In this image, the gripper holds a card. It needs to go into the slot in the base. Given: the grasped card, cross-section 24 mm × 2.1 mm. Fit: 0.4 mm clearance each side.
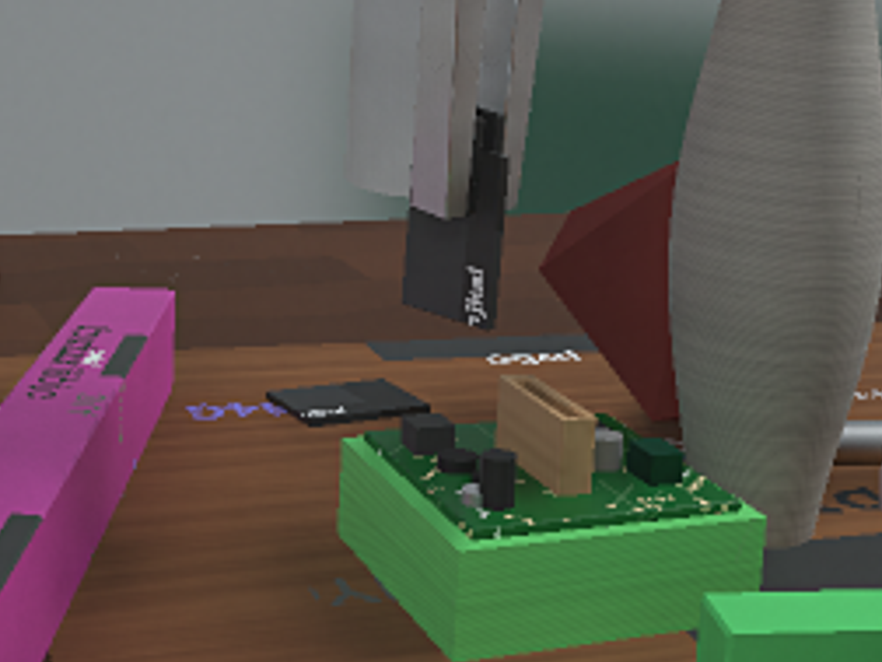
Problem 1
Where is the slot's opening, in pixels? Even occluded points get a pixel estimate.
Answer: (546, 396)
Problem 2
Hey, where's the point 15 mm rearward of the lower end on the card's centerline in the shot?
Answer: (453, 237)
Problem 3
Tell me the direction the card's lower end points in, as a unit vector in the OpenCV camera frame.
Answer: [-0.09, 0.99, 0.13]
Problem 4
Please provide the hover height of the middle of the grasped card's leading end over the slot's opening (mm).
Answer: 11.2 mm
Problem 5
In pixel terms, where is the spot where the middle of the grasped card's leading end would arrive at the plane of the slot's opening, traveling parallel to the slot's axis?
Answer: (443, 374)
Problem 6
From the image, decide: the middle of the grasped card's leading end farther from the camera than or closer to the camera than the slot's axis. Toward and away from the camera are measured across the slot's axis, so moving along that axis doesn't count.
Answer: Farther
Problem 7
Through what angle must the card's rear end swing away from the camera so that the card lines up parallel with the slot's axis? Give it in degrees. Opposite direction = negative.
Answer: -2
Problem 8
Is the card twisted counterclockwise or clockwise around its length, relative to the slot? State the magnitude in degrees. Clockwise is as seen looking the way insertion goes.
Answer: Counterclockwise, 20 deg
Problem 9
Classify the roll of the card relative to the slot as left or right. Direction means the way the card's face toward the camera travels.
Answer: Right
